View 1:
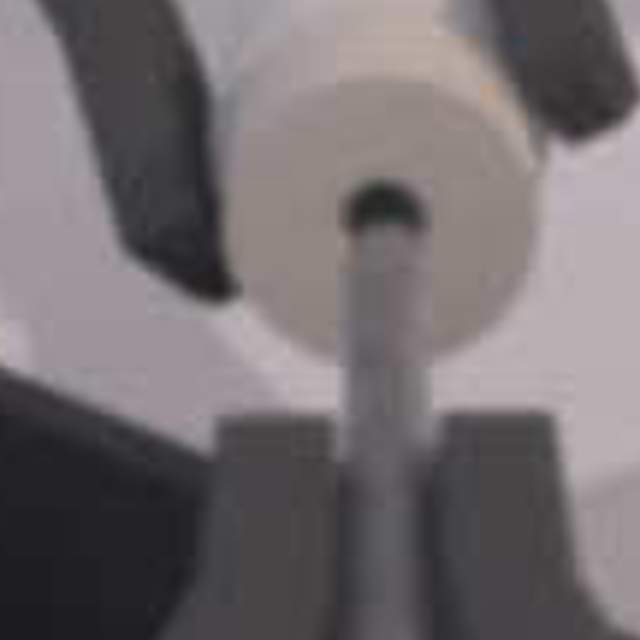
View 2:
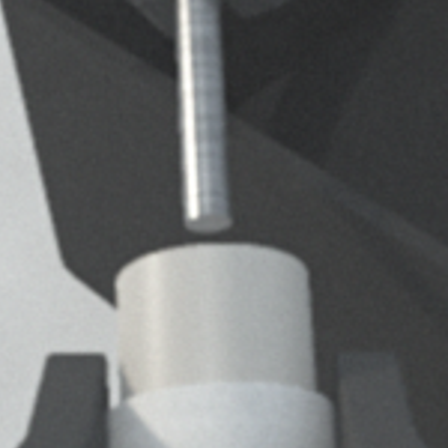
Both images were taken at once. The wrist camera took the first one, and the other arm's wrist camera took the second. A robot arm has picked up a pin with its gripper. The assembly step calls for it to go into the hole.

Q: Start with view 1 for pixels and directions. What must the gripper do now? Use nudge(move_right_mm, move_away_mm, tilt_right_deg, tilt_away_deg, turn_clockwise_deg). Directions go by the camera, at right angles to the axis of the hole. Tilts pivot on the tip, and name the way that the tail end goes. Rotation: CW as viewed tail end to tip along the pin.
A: nudge(-0.1, 0.1, 0, 0, 0)
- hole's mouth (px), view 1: [381, 225]
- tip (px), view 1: [384, 263]
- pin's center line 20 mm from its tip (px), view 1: [386, 405]
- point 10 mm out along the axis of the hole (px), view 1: [382, 289]
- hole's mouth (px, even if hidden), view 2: [212, 280]
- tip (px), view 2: [208, 223]
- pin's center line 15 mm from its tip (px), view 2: [202, 93]
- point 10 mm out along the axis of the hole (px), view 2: [208, 189]
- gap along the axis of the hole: 6.3 mm
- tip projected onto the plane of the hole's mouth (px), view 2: [210, 280]
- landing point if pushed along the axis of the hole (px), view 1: [384, 224]
